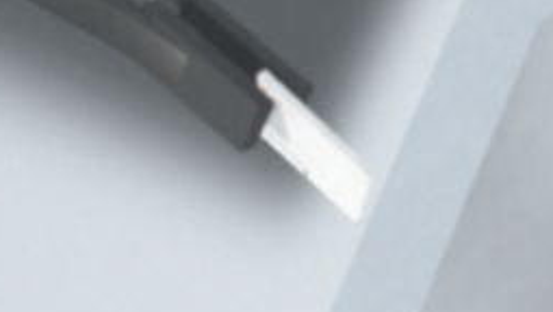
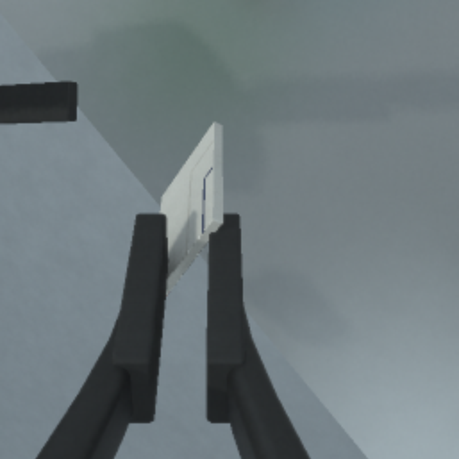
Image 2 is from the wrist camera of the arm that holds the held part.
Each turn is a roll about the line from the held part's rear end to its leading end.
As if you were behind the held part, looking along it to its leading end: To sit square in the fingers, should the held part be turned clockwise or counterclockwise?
counterclockwise

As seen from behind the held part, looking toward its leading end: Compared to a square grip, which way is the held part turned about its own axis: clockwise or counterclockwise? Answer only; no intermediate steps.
clockwise

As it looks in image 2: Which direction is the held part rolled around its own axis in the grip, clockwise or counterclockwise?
clockwise

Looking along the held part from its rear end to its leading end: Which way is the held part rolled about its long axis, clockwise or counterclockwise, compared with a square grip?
clockwise
